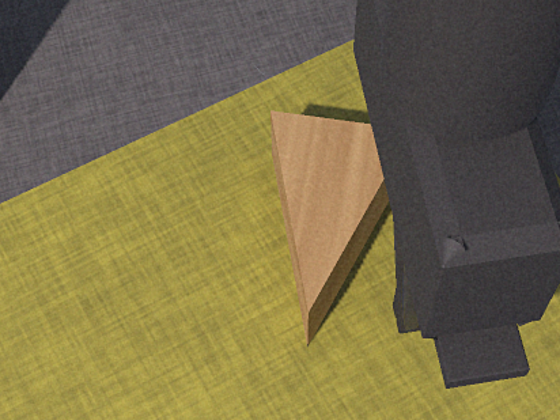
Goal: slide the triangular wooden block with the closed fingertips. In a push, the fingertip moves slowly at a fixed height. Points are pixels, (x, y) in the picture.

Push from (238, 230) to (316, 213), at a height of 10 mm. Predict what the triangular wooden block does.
It slides along with almost no turn.
